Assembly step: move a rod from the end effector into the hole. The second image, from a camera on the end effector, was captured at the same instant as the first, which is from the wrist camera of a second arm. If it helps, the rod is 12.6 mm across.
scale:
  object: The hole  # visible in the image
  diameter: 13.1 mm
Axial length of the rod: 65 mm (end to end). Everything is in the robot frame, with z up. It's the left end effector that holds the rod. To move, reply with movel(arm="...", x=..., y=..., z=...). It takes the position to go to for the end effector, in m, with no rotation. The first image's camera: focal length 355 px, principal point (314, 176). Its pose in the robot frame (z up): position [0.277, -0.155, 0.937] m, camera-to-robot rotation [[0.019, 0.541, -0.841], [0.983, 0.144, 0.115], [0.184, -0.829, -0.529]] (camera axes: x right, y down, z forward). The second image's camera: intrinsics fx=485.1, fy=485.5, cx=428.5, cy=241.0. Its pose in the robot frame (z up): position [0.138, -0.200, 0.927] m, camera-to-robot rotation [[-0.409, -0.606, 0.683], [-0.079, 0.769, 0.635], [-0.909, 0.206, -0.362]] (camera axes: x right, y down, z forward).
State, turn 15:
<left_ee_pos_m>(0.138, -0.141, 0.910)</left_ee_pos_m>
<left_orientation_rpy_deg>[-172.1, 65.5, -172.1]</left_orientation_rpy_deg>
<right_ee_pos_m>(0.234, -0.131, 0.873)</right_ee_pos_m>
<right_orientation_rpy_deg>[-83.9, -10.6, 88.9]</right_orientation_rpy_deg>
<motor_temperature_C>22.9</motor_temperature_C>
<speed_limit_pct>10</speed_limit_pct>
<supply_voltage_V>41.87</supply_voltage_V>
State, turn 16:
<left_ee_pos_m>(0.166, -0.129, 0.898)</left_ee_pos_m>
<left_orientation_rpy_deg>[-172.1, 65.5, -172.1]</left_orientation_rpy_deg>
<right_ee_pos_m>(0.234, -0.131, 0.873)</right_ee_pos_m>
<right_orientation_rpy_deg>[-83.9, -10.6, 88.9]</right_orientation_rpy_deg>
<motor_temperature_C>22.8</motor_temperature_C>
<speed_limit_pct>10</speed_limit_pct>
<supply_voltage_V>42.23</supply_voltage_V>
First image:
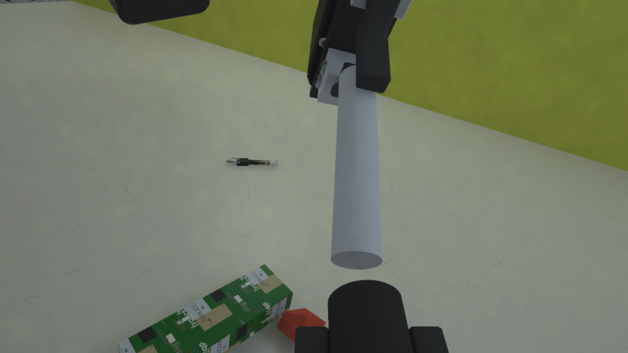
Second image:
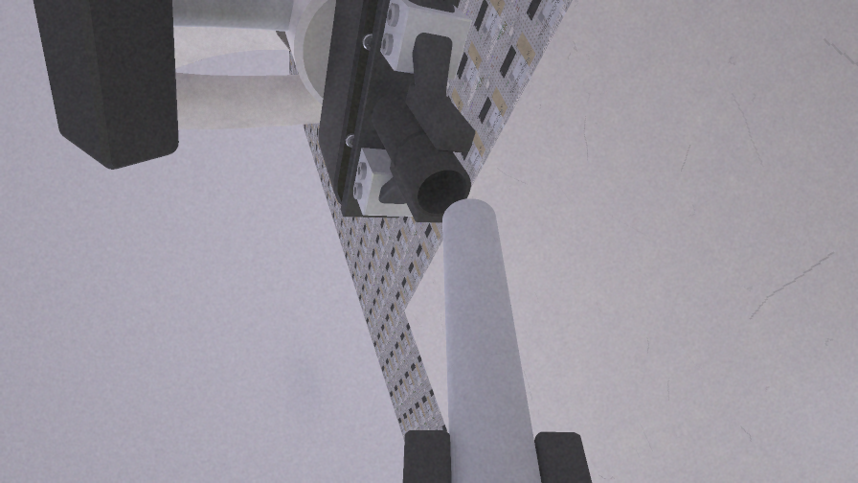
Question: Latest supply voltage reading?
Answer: 42.23 V
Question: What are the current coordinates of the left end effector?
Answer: (0.166, -0.129, 0.898)
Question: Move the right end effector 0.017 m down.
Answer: movel(arm="right", x=0.234, y=-0.131, z=0.856)
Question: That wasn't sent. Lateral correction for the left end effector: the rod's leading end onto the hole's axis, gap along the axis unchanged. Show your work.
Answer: Now at (0.166, -0.129, 0.898)
Move by (0.000, 0.000, 0.002)
x: 0.166 + 0.000 = 0.166
y: -0.129 + 0.000 = -0.129
z: 0.898 + 0.002 = 0.900
So: movel(arm="left", x=0.166, y=-0.129, z=0.900)
